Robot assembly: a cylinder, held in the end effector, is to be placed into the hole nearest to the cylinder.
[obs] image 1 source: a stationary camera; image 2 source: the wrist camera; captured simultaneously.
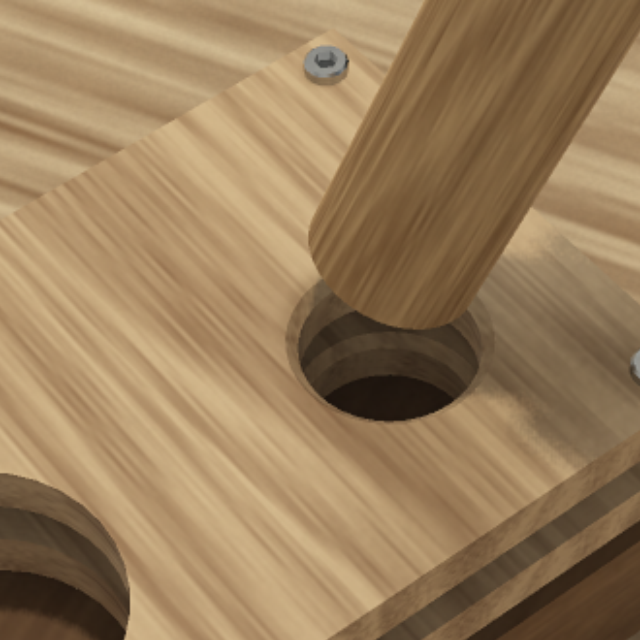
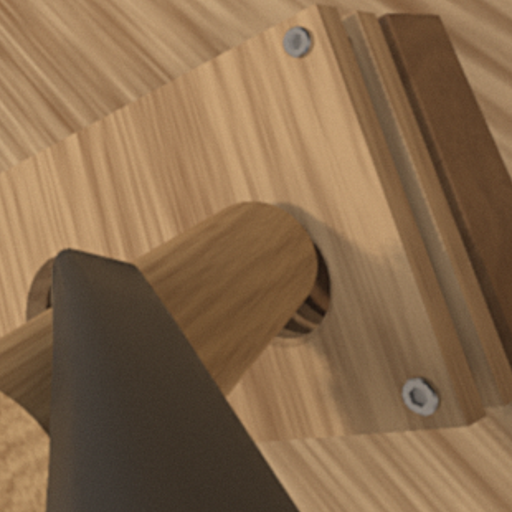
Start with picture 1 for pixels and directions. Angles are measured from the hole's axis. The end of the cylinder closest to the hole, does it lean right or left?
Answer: It leans left.
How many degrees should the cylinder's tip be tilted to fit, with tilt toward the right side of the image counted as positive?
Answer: 20.5°
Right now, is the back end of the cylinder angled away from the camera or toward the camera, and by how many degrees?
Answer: Away from the camera, 2.1 degrees
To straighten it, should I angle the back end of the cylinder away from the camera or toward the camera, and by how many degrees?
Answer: Toward the camera, 2.1 degrees
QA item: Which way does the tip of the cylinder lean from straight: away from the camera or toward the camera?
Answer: The tip leans 2.1° toward the camera.
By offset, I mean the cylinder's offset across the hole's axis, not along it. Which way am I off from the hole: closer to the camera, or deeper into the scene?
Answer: Deeper into the scene.
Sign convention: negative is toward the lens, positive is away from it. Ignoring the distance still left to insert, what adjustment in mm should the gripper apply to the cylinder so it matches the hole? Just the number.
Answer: -5.8
